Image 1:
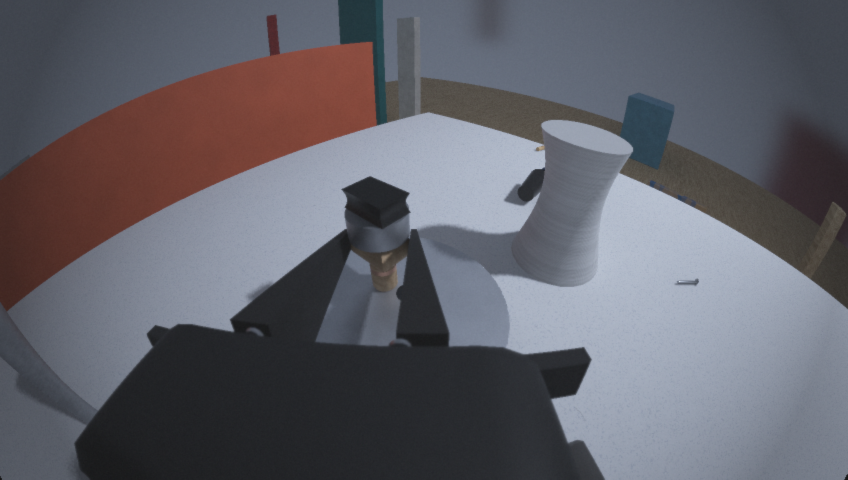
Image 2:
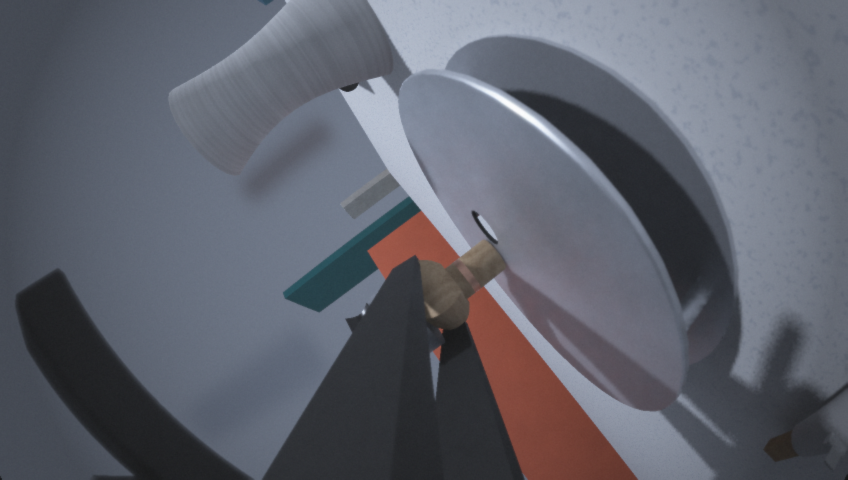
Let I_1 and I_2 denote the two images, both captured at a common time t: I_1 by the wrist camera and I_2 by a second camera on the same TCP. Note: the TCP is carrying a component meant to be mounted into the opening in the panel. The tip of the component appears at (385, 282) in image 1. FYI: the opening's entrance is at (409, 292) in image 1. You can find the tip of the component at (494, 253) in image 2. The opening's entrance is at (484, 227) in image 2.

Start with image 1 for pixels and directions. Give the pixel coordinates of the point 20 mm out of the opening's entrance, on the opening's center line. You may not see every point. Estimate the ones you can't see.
(408, 266)
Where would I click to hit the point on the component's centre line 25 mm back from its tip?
(381, 248)
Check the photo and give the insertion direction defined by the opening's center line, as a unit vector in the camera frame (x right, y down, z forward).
[0.00, 0.81, 0.59]
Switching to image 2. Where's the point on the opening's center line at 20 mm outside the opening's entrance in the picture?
(438, 262)
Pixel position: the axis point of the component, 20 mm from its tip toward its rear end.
(453, 285)
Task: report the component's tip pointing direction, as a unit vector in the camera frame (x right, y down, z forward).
[0.80, -0.60, 0.05]
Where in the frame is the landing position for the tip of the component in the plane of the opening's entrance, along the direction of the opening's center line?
(495, 253)
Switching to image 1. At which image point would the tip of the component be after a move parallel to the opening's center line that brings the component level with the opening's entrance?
(385, 283)
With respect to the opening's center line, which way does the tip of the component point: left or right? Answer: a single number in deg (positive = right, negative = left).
0
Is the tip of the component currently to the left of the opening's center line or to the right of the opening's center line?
Left
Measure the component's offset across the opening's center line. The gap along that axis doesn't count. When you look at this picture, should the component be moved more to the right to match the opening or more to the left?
right
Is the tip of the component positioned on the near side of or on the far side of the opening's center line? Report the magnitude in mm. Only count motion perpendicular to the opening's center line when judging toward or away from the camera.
9 mm to the far side
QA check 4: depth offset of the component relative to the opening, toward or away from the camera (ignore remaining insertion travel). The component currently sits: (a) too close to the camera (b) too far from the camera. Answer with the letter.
b
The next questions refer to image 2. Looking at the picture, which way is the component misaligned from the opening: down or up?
Down
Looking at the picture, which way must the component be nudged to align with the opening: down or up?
Up
